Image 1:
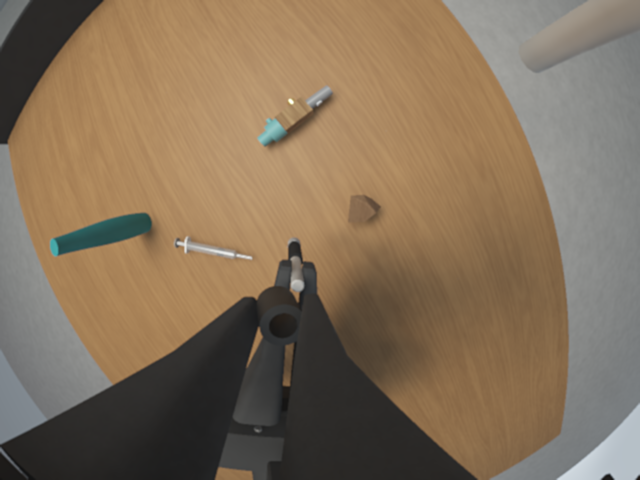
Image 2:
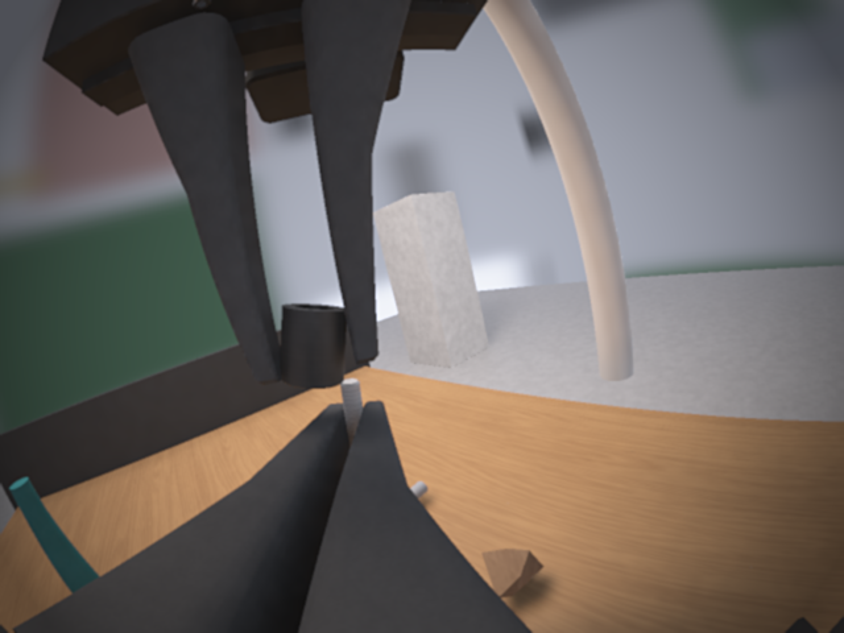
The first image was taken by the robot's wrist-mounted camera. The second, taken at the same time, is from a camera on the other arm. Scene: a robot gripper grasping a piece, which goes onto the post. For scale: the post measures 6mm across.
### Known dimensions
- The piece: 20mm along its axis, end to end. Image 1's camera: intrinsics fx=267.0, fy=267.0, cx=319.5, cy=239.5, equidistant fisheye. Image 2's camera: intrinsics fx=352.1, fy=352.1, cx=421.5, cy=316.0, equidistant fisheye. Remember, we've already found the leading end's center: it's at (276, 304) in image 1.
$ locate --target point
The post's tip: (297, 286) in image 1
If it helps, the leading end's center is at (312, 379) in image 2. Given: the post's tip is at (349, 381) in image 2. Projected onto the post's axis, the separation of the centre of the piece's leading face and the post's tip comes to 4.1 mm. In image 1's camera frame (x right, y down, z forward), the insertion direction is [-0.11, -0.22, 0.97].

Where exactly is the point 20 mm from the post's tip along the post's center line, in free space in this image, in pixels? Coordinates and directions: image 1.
(299, 306)

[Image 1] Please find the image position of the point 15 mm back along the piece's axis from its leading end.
(281, 319)

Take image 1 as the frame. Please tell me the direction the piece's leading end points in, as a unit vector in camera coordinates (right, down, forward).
[-0.28, -0.19, 0.94]

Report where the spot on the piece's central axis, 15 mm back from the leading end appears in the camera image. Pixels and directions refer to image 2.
(313, 326)

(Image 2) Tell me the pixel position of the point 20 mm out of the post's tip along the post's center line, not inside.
(341, 315)

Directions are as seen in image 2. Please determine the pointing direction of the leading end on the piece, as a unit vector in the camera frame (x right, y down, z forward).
[-0.09, 0.99, 0.11]

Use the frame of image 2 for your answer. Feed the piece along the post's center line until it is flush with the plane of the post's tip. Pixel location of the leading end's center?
(314, 392)

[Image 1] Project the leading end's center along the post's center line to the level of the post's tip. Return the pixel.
(276, 300)

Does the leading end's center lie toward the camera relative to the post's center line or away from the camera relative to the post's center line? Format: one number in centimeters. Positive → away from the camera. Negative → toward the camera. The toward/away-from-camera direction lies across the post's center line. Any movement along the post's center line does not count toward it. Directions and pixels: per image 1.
0.72

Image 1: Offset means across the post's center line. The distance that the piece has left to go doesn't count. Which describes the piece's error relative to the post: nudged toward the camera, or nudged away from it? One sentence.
It's nudged away from the camera.

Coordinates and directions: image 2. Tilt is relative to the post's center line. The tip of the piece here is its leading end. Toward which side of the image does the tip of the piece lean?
Left
